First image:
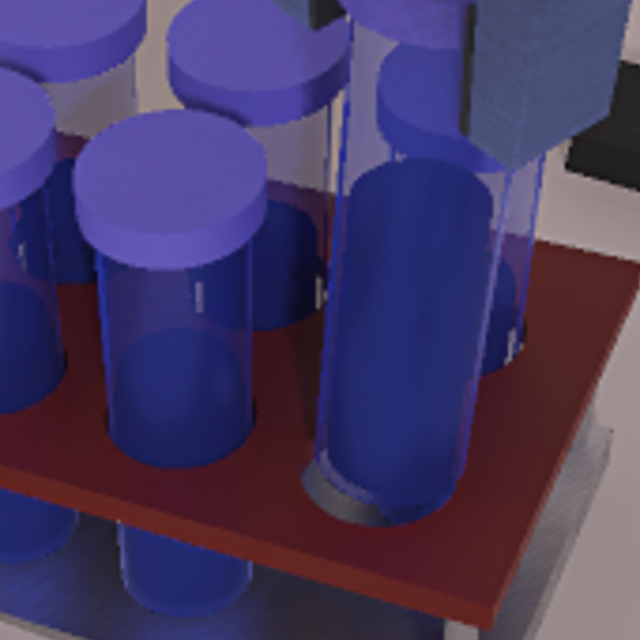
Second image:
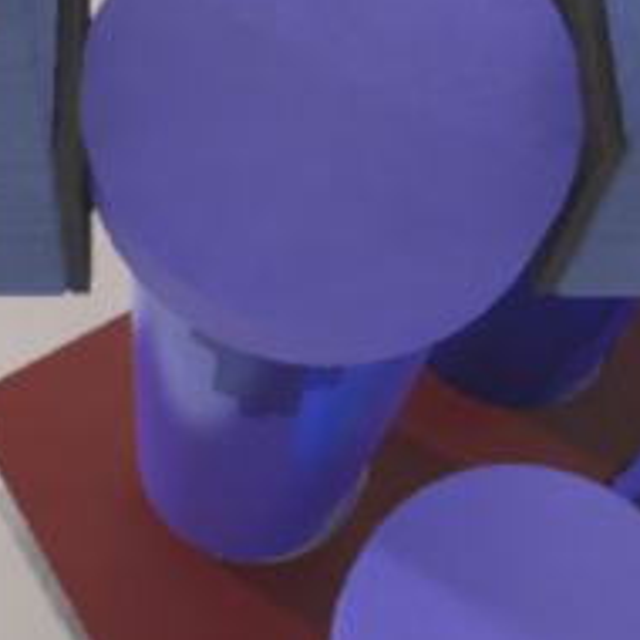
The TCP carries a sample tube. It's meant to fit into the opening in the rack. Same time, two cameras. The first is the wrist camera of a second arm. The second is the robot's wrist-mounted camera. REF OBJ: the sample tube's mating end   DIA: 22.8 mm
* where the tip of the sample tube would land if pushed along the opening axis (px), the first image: (388, 467)
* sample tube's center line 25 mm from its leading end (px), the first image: (404, 333)
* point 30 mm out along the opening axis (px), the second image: (271, 354)
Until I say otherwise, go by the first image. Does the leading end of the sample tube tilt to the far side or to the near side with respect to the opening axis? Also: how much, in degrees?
near side, 2°
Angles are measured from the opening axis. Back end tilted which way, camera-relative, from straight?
Away from the camera.
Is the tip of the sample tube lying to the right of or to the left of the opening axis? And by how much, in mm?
right, 1.4 mm
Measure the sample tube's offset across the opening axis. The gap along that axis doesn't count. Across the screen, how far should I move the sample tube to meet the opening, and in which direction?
1.4 mm to the left
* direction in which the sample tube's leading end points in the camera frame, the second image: [-0.01, 0.37, 0.93]
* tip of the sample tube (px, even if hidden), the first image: (389, 458)
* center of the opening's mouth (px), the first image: (379, 467)
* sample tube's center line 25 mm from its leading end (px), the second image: (261, 390)
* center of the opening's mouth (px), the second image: (254, 448)
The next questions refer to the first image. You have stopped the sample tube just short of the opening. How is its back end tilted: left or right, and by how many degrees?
Right, 2°
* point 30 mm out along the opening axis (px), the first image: (388, 323)
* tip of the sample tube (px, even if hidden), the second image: (246, 452)
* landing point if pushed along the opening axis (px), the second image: (245, 458)
